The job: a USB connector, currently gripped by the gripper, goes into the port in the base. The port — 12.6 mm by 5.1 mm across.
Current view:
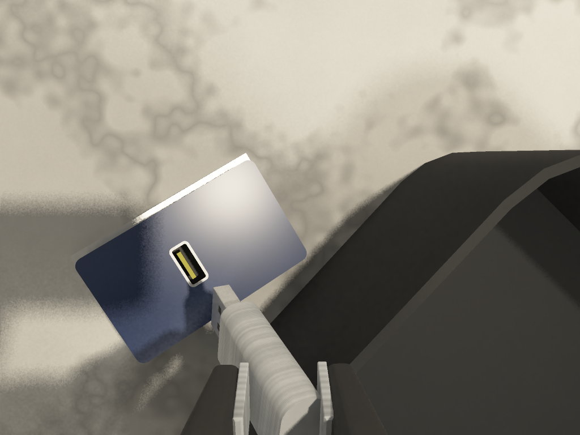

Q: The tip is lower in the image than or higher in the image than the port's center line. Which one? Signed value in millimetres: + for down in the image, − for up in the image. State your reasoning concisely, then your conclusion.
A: Tip at (219, 304), port at (189, 264)
Gap along the axis ≈ 29.5 mm
Pushed straight in, it lands at (209, 288)
Its miss has a component of 24.5 px down in the image
Scale that way ≈ 3.13 px/mm
Offset = 24.5 / 3.13 = 7.8 mm
Final answer: 7.8
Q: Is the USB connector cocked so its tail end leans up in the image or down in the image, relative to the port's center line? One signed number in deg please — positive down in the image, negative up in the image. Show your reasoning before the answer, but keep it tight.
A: Tip at (219, 304)
30 mm back along its center line: (267, 382)
If it were straight, that would be at (236, 330)
The difference has a component of 58.9 px down in the image
At about 4.73 px/mm, that's 58.9 / 4.73 = 12.5 mm
Its tail end leans asin(12.5 / 30) = 25° that way, so its tip points up in the image
Final answer: 25
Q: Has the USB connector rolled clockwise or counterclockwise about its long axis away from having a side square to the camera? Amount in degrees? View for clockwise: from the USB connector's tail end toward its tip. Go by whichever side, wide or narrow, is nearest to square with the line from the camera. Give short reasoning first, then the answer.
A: Across its tip, its midline runs from (211, 306) to (228, 303)
Square to the camera, that would run from (212, 309) to (227, 299)
So it's rolled about 28° clockwise
Final answer: 28 degrees clockwise
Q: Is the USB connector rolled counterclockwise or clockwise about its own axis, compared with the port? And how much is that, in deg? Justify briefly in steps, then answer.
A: Across its tip, its midline runs from (211, 306) to (228, 303)
Matched to the port, that would run from (212, 309) to (227, 299)
So it's rolled about 29° clockwise
Final answer: 29 degrees clockwise
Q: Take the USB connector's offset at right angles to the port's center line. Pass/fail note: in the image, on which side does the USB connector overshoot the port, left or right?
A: Right
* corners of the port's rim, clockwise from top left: (171, 251), (185, 243), (206, 276), (192, 285)
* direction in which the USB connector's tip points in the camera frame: [-0.45, -0.43, 0.78]
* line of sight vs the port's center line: 7 degrees
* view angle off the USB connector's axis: 41 degrees
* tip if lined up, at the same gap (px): (195, 275)
